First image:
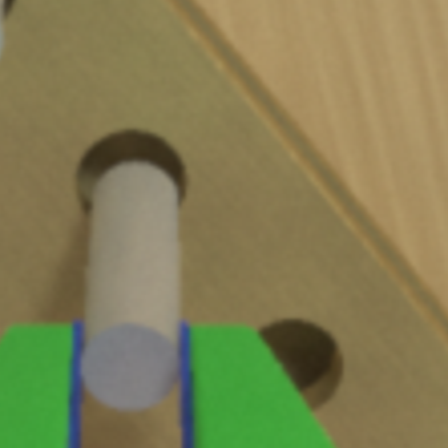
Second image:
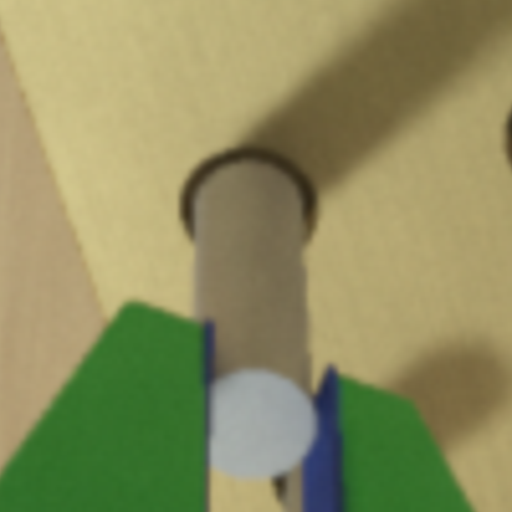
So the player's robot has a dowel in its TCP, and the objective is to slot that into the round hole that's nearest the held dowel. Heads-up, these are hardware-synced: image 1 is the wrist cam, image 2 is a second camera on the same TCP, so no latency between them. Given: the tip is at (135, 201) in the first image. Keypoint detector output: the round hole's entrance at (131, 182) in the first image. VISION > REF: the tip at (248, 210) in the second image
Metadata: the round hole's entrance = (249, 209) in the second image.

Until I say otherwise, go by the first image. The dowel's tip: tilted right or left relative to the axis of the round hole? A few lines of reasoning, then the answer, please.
Tip at (135, 201)
30 mm back along its center line: (130, 351)
If it were straight, that would be at (152, 324)
The difference has a component of 25.7 px left
At about 12.04 px/mm, that's 25.7 / 12.04 = 2.1 mm
Its back end leans asin(2.1 / 30) = 4° that way, so its tip points right
=> right

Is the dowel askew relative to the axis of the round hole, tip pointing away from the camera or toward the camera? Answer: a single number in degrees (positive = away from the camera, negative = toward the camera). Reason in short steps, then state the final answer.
If it were straight, the dowel would be seen about 20° from end-on
It's seen about 25° from end-on
Its back end leans 25 - 20 = 5° away from the camera, so its tip points toward the camera
=> -5
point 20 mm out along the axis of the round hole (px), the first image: (141, 258)
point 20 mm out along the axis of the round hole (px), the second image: (226, 344)
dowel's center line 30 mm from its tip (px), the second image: (252, 405)
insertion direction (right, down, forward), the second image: [0.08, -0.58, 0.81]
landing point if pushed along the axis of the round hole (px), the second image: (250, 196)
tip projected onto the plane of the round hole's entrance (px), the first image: (134, 193)

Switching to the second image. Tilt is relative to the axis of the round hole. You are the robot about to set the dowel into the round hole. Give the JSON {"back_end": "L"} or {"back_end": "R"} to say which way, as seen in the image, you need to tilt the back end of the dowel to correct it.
{"back_end": "L"}

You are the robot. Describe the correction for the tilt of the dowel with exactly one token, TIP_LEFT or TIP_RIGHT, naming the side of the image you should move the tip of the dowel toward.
TIP_RIGHT
